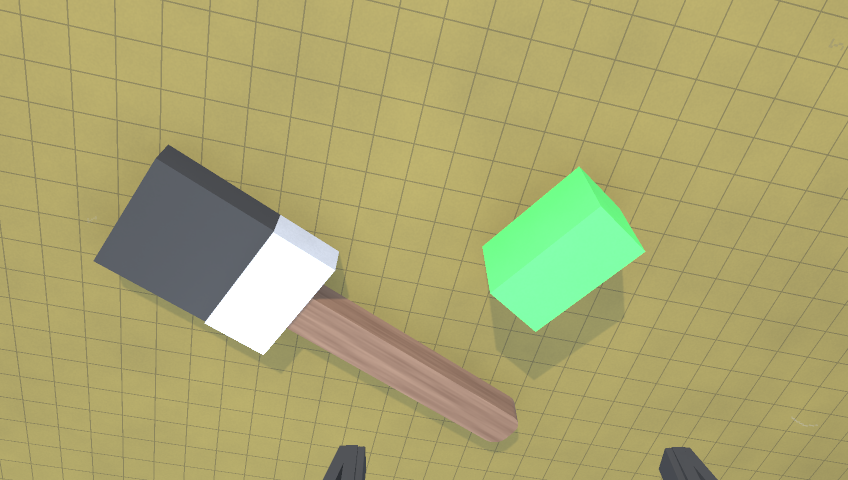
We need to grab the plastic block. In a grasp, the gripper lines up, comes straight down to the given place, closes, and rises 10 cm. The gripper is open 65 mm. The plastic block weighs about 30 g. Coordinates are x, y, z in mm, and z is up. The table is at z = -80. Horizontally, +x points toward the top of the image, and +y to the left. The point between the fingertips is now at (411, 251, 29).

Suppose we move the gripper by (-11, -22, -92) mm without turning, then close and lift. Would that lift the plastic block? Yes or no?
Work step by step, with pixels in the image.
Open fingertips: (449, 267) and (631, 269)
Their height above the table: 17 mm
Way in: clear.
The fingers overlap it by 13 mm from their tips.
Width at the pads: 36 mm
Once gripped, the pads press on it about 10° from head-on.
Weight: about 30 g
Center of mass: (557, 248), 9 mm horizontally from the middle of where it's gripped
The pads can hold that.
Answer: Yes
